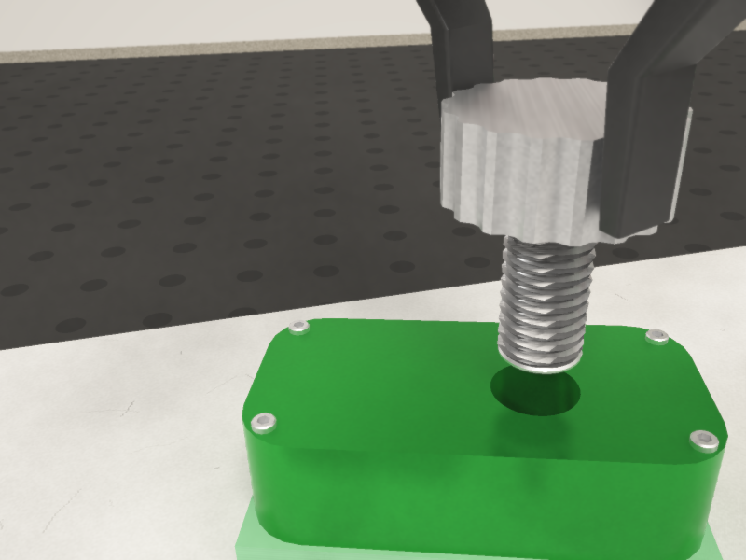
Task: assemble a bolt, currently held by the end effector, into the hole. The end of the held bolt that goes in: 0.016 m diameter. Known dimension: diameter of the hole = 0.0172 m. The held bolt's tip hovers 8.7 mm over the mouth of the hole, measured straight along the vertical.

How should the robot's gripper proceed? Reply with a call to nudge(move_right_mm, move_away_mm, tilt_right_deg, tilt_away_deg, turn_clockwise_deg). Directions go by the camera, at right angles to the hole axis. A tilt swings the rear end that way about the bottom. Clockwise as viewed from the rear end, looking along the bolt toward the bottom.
nudge(-0.2, 0.5, 0, 0, 0)

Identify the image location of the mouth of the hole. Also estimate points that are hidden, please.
[534, 388]

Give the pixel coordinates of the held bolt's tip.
[539, 351]

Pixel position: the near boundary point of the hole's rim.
[532, 415]

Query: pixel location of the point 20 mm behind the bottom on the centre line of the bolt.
[548, 256]

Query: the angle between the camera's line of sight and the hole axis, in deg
54

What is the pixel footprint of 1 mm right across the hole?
5.3

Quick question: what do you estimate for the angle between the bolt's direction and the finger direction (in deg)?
5

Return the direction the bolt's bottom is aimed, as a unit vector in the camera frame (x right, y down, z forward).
[0.02, 0.89, 0.46]

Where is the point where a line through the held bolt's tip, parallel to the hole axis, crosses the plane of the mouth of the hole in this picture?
[535, 389]
